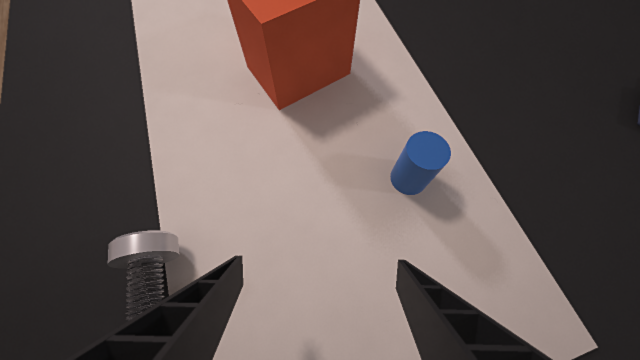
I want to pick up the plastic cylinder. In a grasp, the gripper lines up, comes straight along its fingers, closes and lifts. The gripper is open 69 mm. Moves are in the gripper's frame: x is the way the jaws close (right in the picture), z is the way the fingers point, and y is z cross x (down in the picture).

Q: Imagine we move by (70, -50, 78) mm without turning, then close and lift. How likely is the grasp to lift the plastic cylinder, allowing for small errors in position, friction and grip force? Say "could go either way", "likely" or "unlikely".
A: likely

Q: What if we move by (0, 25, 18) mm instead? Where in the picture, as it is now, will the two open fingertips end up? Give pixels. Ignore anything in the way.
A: (253, 297) and (384, 300)

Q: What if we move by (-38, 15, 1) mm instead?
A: (163, 297) and (311, 301)
